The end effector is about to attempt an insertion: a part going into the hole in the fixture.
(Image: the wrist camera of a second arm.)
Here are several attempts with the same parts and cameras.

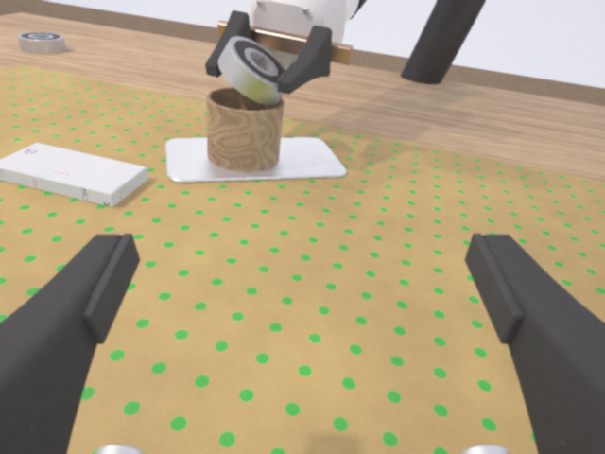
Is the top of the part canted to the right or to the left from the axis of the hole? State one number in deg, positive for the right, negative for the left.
+28
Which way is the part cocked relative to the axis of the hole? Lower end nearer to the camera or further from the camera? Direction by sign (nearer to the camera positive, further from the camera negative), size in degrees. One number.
-13
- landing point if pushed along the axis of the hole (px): (249, 97)
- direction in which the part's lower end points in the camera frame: [-0.58, 0.58, 0.57]

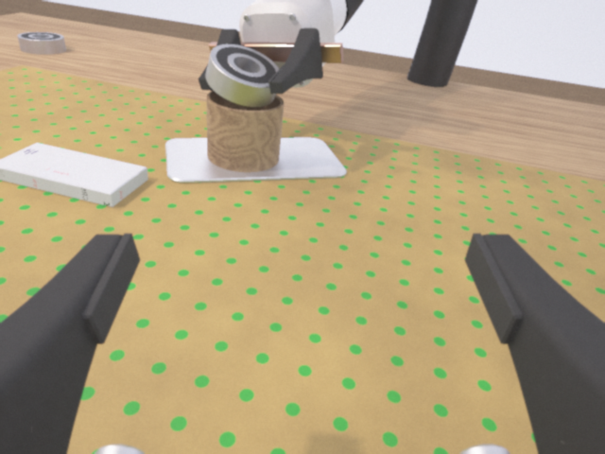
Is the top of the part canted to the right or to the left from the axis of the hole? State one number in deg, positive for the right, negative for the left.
+13
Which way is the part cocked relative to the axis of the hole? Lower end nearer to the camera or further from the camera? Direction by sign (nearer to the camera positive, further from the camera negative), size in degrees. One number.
-15
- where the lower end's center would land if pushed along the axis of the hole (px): (240, 98)
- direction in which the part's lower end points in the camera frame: [-0.36, 0.63, 0.69]

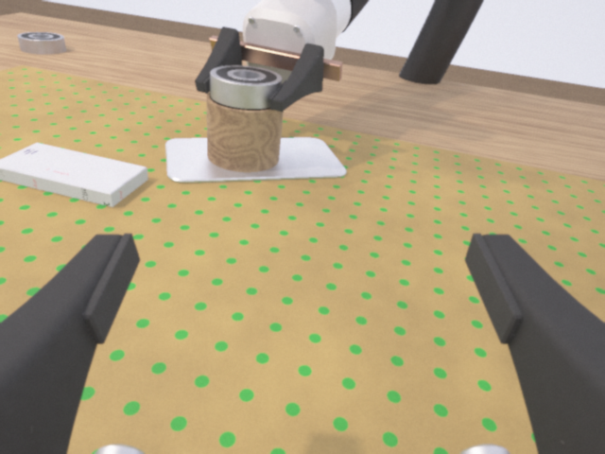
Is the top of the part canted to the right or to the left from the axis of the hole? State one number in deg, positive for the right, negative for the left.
0
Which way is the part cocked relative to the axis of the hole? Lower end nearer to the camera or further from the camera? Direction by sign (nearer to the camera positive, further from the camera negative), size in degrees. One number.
0
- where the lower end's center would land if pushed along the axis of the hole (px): (245, 98)
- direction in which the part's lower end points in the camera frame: [-0.11, 0.83, 0.55]

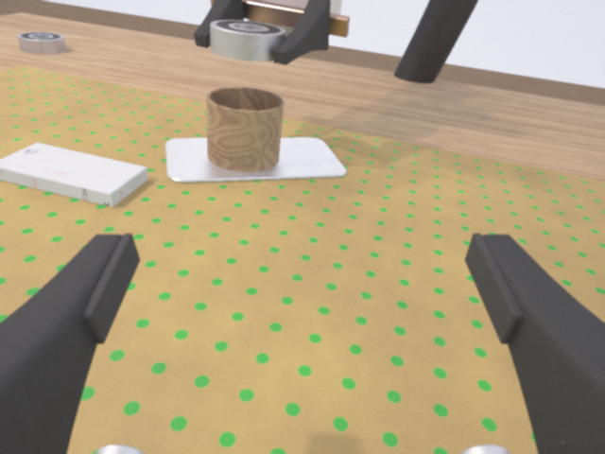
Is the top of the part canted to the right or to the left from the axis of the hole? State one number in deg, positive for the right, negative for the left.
0
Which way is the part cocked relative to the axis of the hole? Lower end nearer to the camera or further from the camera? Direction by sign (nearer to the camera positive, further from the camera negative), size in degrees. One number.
0
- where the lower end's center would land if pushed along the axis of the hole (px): (246, 98)
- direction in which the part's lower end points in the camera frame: [-0.11, 0.83, 0.55]

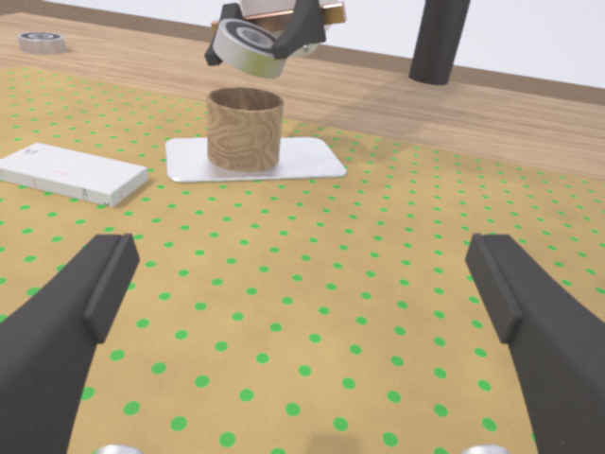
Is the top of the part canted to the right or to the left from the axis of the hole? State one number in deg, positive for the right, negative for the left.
+17
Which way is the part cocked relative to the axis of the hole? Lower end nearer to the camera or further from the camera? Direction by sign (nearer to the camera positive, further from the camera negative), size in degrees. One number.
-9
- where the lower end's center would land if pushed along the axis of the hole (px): (246, 95)
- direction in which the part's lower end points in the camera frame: [-0.40, 0.69, 0.60]

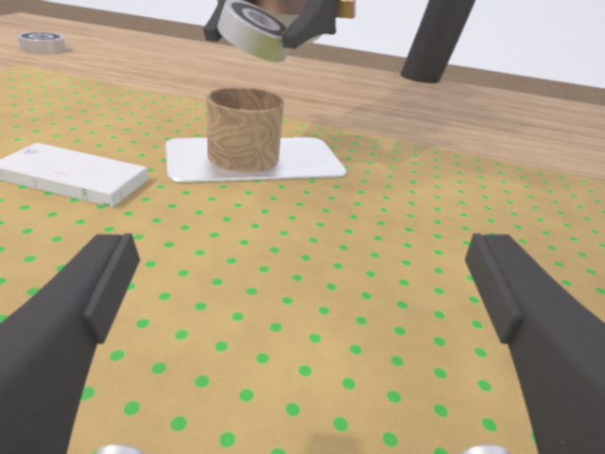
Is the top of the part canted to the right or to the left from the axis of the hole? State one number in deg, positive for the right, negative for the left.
+19
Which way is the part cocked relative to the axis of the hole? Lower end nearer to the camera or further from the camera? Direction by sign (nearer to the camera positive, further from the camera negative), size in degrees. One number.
-8
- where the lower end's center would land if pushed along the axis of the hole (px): (250, 96)
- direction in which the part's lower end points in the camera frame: [-0.44, 0.69, 0.58]
